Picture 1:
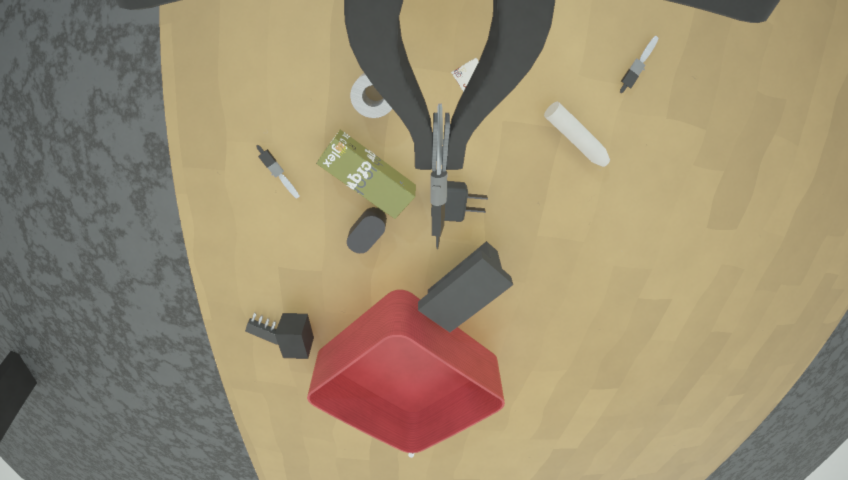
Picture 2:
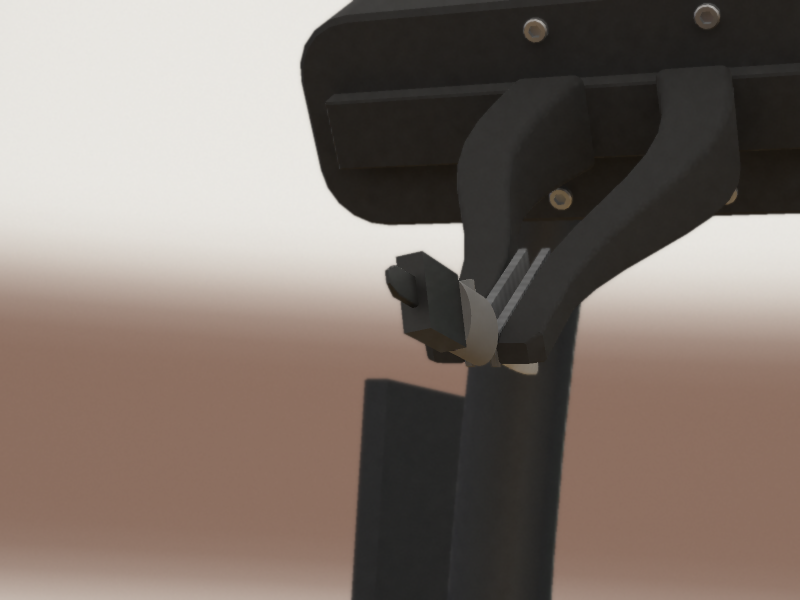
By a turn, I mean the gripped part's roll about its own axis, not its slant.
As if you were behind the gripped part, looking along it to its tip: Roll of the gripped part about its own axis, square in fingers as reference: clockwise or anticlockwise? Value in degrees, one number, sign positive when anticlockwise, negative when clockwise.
-11
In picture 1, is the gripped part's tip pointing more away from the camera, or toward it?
away
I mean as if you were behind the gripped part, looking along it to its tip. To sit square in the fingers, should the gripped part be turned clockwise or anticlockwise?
anticlockwise
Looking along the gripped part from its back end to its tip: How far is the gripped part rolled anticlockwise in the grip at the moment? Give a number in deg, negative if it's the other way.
-11
